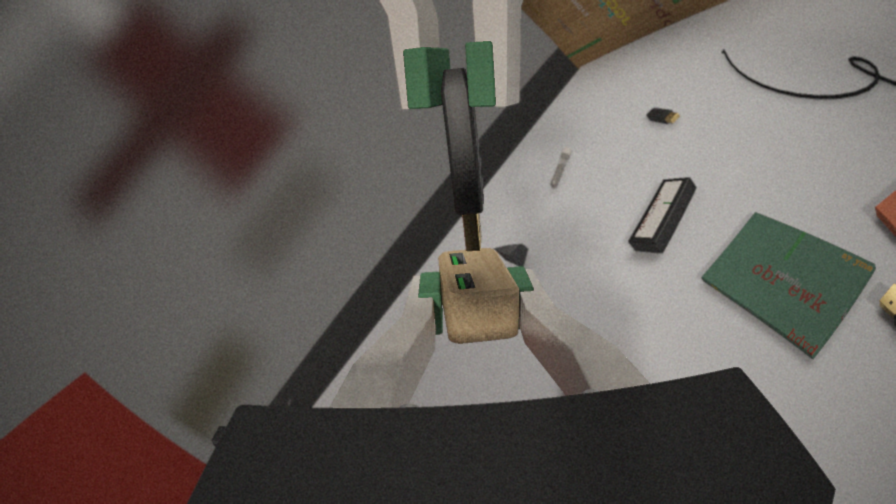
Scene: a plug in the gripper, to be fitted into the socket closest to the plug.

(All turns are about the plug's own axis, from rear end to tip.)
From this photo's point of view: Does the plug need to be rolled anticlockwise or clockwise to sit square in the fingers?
Clockwise
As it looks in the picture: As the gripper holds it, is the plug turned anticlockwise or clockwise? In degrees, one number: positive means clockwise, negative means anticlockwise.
-19
